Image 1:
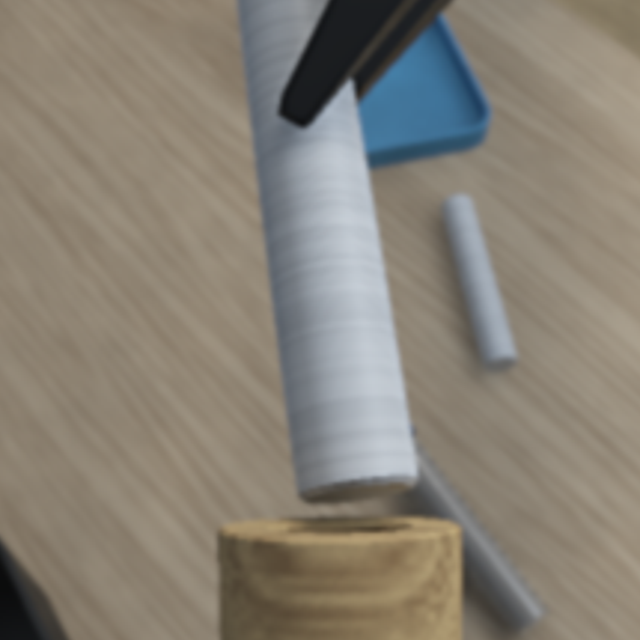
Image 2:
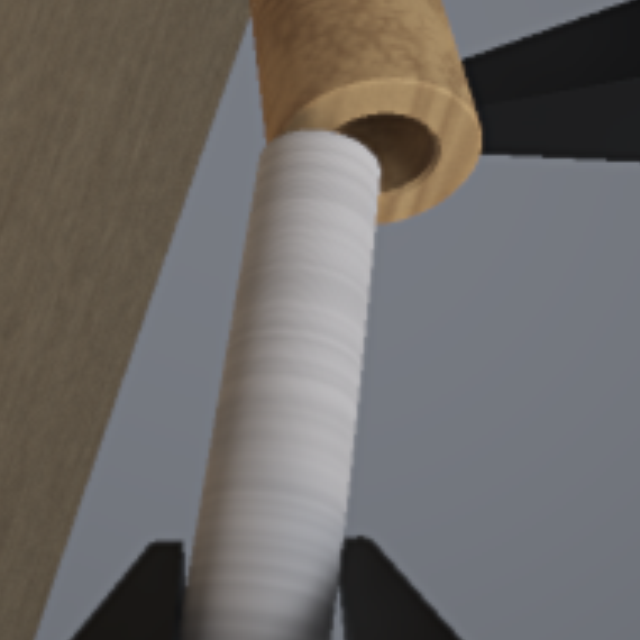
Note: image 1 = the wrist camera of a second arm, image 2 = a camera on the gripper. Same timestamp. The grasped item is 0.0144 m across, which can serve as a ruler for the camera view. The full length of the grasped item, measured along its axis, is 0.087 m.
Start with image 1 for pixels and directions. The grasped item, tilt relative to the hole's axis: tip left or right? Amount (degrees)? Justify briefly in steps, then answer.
Tip at (358, 494)
50 mm back along its center line: (303, 120)
If it were straight, that would be at (353, 84)
The difference has a component of 51.3 px left
At about 7.77 px/mm, that's 51.3 / 7.77 = 6.6 mm
Its tail end leans asin(6.6 / 50) = 8° that way, so its tip points right
Final answer: 8° right
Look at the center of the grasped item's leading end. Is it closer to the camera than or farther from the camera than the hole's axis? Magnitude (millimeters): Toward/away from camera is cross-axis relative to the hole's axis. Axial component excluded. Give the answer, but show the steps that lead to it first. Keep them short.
Image 1: tip at (358, 494), hole at (339, 526)
Image 2: tip at (320, 163), hole at (377, 159)
Let g be the gap along the axis, d the offset away from image 1's camera, and s the offset to the right in image 1
s ≈ 2.2 mm
In image 1 it looks 3.8 mm out along the axis: 1.0 g + 0.09 d = 3.8
In image 2 it looks -6.7 mm across the axis (right is positive): -0.94 d + 0.34 s = -6.7
Solving: g = 3.1 mm, d = 7.9 mm
Final answer: 7.9 mm farther
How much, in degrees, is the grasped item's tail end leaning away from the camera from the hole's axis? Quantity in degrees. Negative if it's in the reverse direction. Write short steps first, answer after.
If it were straight, the grasped item would be seen about 86° from end-on
It's seen about 98° from end-on
Its tail end leans 98 - 86 = 12° farther from the camera, so its tip points closer to the camera
Final answer: +12
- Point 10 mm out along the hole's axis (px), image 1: (338, 435)
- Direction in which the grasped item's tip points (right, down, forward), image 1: [0.14, 0.94, -0.32]
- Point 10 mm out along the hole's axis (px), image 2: (389, 221)
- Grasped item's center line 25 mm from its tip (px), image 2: (295, 351)
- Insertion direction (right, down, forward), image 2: [-0.09, -0.70, 0.71]
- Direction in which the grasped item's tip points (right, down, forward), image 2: [0.13, -0.77, 0.63]
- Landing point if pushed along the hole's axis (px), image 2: (317, 144)
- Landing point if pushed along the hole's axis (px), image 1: (358, 520)
